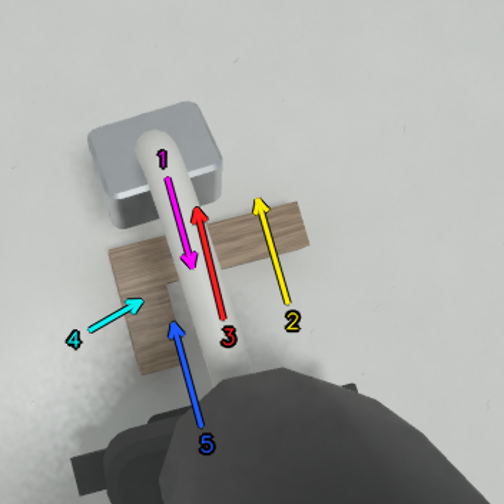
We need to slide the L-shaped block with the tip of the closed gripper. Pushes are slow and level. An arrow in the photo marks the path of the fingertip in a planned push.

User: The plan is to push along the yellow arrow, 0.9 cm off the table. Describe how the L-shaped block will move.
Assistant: It slides, and turns counterclockwise by about 30° (seen from above).
